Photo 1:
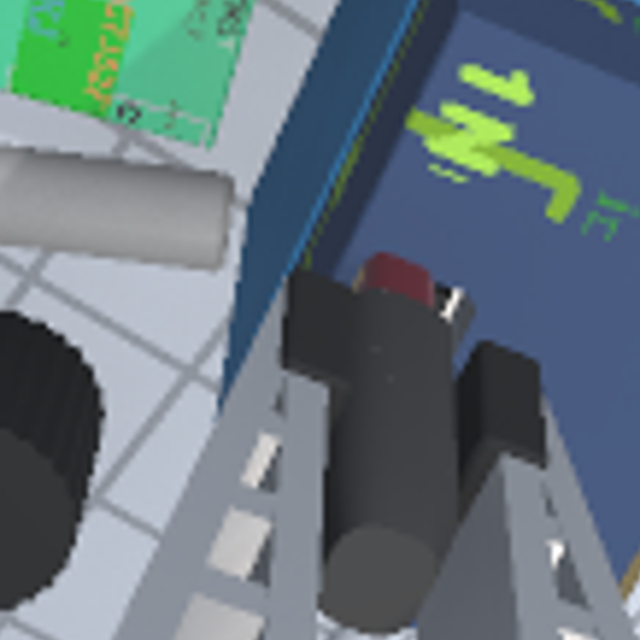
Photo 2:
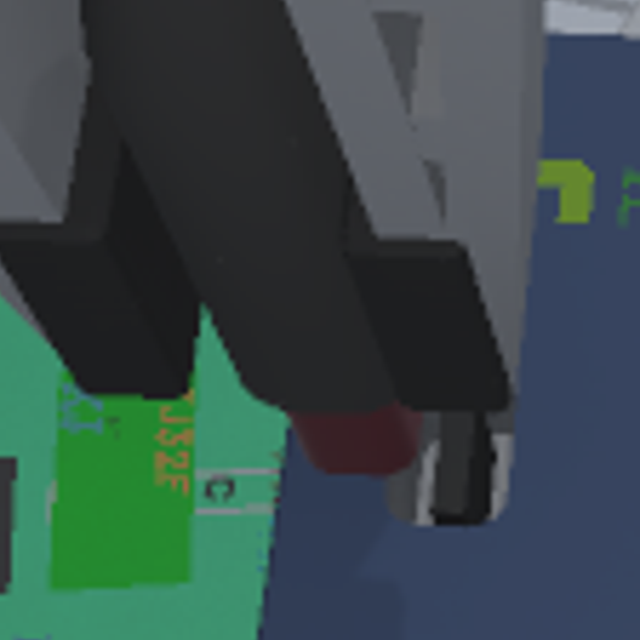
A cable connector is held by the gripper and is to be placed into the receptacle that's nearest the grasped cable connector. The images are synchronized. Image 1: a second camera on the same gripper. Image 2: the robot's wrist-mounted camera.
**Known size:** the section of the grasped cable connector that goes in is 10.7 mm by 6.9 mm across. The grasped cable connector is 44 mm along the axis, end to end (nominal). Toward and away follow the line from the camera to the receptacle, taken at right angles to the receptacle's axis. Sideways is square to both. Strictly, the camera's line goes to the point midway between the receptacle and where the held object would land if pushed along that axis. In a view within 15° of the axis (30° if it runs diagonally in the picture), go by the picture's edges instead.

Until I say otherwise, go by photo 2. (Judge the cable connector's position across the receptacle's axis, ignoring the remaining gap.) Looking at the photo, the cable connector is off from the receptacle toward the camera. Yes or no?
No
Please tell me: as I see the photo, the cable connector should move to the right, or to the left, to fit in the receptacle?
To the right
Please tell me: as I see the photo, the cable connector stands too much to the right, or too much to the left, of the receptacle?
Too much to the left
